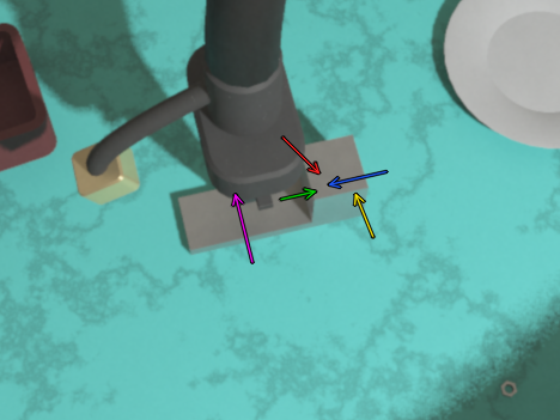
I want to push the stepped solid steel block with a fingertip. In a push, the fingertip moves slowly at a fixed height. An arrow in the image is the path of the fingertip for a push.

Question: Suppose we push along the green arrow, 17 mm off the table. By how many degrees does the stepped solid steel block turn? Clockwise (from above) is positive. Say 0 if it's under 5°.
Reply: 0
